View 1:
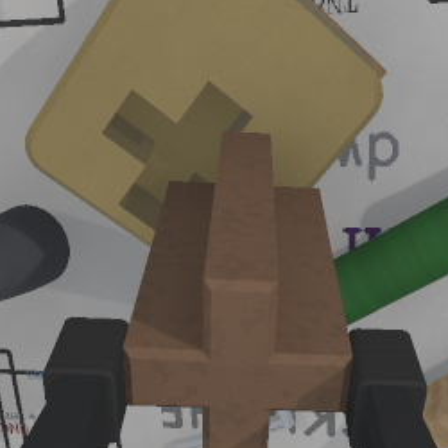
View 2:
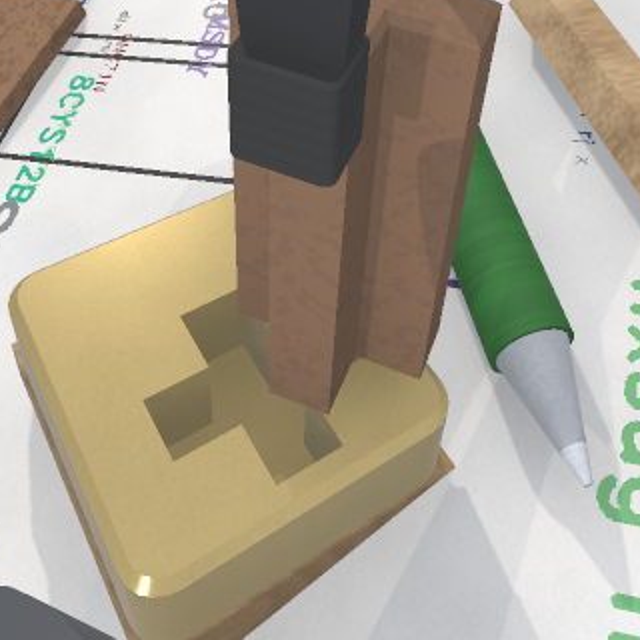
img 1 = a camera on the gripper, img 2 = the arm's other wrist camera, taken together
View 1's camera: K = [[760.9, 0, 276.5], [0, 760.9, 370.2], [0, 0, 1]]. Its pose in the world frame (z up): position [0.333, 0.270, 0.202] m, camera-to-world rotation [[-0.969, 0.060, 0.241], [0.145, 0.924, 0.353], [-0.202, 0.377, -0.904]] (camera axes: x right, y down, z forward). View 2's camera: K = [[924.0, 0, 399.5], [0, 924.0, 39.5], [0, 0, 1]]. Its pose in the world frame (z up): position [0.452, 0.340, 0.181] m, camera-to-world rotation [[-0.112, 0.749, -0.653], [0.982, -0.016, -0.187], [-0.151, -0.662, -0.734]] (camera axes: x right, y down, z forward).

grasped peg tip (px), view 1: (243, 204)
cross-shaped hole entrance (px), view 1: (183, 161)
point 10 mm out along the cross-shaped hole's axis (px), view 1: (179, 176)
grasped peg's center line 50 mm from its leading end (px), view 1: (240, 304)
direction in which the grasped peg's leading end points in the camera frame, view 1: [-0.02, -0.55, 0.83]
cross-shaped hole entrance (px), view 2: (257, 377)
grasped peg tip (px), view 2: (338, 324)
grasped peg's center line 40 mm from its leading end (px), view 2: (350, 173)
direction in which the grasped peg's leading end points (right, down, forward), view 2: [-0.09, 0.78, 0.62]
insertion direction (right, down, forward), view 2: [-0.09, 0.78, 0.62]
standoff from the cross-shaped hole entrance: 1.5 mm
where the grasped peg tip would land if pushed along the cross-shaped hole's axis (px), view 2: (337, 329)
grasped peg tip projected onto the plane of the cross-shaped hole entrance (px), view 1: (244, 202)
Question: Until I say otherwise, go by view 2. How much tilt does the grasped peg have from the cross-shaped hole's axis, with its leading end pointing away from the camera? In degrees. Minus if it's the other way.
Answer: 0
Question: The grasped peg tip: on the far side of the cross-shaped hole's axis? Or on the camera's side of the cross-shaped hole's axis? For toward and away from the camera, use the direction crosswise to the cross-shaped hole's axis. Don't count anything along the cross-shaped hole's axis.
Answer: far side
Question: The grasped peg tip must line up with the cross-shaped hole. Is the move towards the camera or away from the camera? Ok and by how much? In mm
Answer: towards, 9.8 mm
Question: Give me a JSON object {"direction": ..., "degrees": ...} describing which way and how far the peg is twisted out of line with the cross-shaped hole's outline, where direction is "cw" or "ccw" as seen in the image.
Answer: {"direction": "ccw", "degrees": 36}
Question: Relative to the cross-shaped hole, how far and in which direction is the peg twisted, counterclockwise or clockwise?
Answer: It's twisted 36° counterclockwise.
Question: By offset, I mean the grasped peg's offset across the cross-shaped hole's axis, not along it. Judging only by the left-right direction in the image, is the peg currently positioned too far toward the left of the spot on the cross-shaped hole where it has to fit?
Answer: No
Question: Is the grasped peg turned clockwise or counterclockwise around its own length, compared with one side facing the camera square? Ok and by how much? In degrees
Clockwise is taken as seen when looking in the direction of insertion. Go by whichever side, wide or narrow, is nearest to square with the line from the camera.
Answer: clockwise, 19°
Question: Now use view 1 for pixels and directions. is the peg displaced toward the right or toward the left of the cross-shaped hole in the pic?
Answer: toward the right
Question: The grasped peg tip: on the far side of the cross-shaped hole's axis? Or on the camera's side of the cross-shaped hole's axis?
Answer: far side
